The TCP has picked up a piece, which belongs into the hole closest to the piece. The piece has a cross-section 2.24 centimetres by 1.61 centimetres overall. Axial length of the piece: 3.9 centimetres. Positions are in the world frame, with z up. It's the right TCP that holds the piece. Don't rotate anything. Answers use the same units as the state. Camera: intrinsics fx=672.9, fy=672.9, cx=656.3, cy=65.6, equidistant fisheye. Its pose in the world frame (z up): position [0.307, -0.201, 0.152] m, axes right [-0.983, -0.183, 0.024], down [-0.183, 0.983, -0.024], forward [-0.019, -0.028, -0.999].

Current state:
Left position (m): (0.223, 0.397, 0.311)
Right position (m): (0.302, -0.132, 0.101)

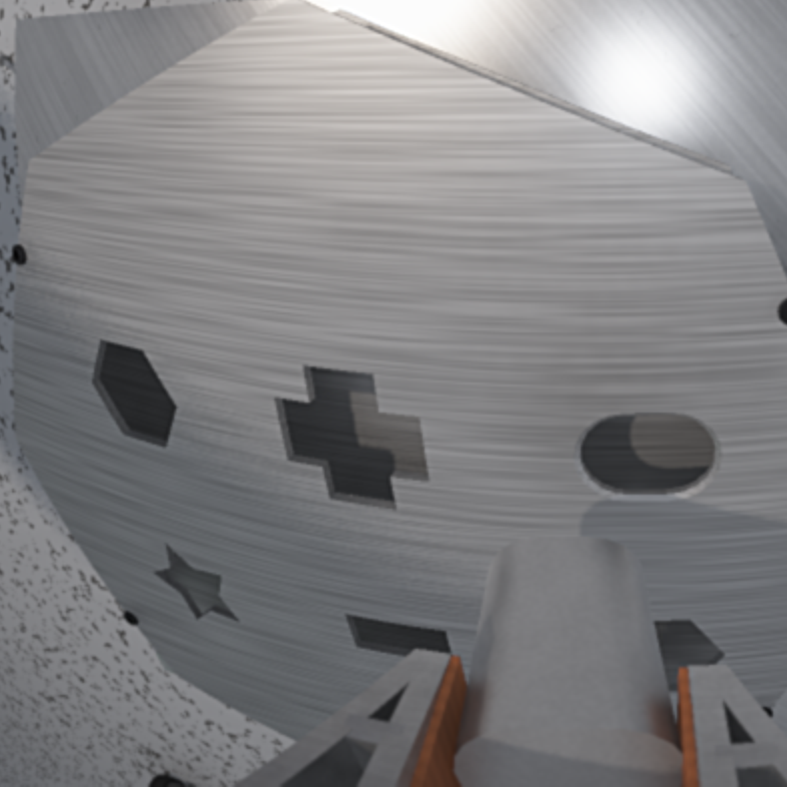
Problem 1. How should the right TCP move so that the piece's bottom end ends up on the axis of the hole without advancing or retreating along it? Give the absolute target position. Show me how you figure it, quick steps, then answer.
Now at (0.302, -0.132, 0.101)
Move by (-0.010, -0.010, 0.000)
x: 0.302 - 0.010 = 0.292
y: -0.132 - 0.010 = -0.142
z: 0.101 + 0.000 = 0.101
So: (0.292, -0.142, 0.101)
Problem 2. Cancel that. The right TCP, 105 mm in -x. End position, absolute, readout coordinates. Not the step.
(0.197, -0.132, 0.101)
